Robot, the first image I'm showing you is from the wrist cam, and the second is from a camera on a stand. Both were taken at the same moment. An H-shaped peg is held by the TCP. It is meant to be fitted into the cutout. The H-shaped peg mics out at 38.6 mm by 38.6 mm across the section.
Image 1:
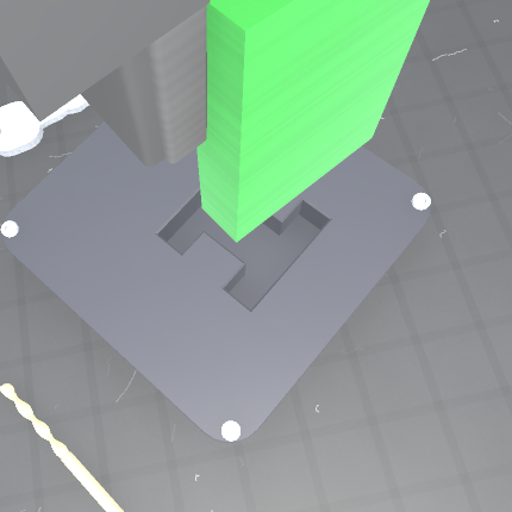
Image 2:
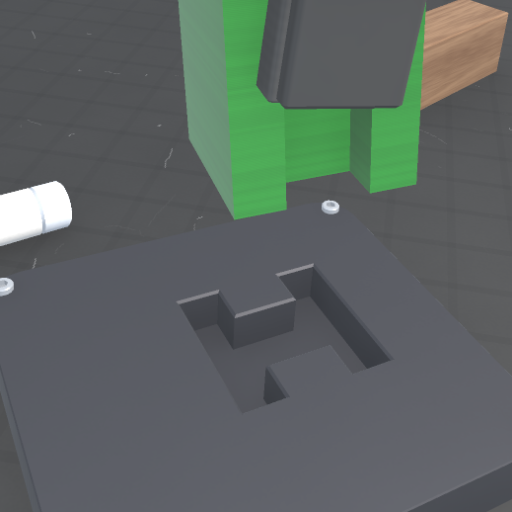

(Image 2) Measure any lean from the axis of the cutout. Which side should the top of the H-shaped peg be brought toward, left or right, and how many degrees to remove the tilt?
Right, 5°
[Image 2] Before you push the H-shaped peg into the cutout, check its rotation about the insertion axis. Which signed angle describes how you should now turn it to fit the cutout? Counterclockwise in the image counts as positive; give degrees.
+8°
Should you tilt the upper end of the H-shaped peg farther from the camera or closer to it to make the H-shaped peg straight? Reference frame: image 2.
closer
